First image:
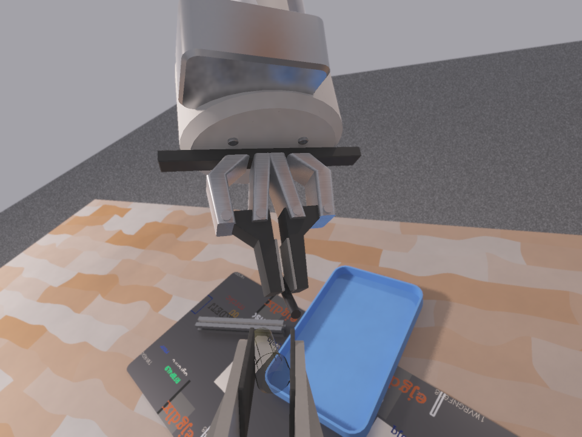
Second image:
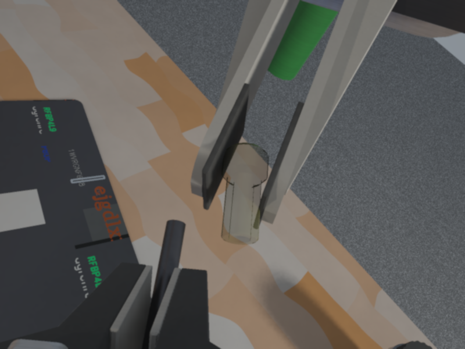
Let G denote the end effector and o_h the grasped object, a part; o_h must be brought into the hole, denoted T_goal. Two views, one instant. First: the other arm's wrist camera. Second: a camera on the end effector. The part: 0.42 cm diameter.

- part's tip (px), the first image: (296, 314)
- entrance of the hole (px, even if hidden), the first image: (260, 336)
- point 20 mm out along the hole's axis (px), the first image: (251, 309)
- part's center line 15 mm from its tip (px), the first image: (286, 294)
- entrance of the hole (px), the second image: (239, 239)
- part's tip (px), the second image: (176, 223)
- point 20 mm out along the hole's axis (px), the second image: (232, 330)
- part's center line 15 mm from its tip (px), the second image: (163, 293)
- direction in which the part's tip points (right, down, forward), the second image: [0.10, -0.86, 0.49]
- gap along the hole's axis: 0.2 mm
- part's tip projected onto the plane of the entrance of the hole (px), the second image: (176, 222)
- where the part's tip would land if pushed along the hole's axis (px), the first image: (296, 314)
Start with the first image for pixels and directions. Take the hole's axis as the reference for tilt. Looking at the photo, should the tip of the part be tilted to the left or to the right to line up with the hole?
To the right.
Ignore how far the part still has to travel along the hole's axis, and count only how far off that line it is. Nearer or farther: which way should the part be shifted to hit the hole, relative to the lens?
Farther
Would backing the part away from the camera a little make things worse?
No
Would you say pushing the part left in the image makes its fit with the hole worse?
No
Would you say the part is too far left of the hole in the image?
No
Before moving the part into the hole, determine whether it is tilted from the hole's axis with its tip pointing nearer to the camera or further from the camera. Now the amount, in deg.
further, 1.7°
